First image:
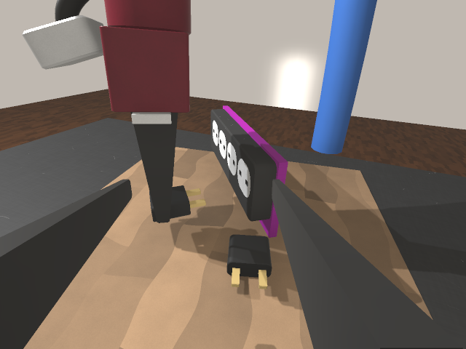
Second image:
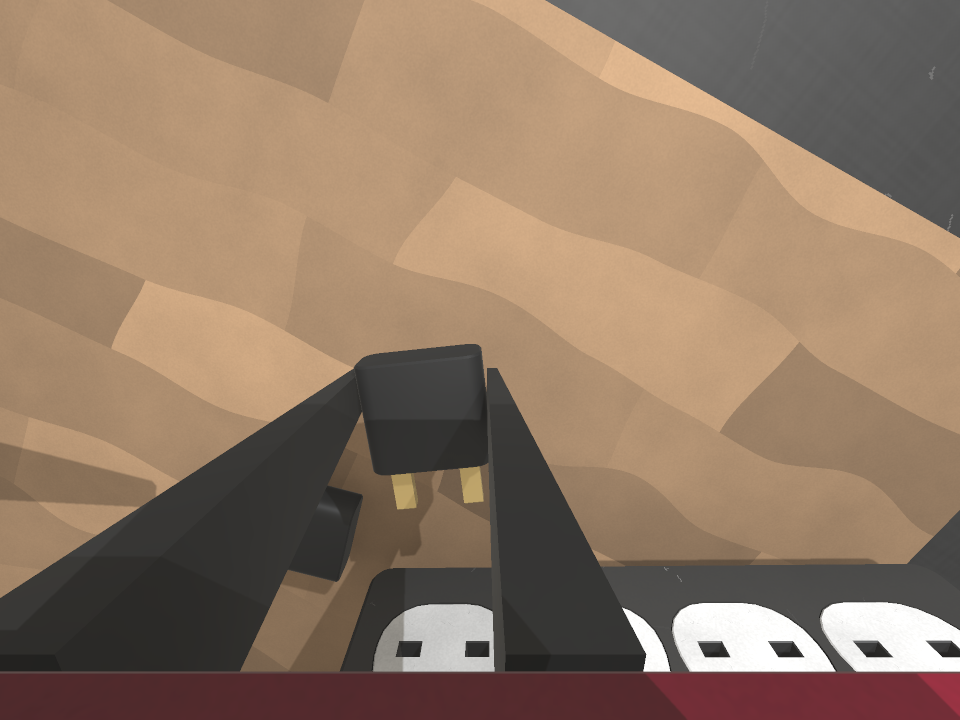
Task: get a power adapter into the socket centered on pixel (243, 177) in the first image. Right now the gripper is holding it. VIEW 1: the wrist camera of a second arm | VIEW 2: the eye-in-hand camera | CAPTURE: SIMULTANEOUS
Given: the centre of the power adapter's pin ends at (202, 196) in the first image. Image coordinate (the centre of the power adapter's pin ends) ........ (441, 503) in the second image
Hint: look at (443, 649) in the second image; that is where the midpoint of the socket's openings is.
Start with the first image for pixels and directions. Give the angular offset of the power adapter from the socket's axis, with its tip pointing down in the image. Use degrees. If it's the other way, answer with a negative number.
-4
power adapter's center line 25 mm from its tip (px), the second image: (430, 433)
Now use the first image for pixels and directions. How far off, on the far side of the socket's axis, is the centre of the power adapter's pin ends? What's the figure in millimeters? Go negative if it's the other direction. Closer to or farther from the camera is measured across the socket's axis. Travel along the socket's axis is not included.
9.0
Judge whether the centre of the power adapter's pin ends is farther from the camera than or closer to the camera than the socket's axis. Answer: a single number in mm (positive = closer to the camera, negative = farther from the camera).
-9.0
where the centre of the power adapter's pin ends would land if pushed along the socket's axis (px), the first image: (242, 192)
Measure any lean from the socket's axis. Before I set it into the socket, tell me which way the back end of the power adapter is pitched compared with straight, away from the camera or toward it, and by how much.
Toward the camera by 2°
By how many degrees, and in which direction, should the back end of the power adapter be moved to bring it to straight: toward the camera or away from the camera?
2°, away from the camera
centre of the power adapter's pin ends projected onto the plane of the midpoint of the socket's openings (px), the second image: (448, 603)
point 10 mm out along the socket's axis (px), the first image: (234, 178)
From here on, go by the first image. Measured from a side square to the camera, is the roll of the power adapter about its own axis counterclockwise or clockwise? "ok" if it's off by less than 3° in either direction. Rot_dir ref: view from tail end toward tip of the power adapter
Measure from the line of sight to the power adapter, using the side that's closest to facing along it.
clockwise
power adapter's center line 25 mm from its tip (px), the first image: (178, 200)
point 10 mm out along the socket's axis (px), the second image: (441, 625)
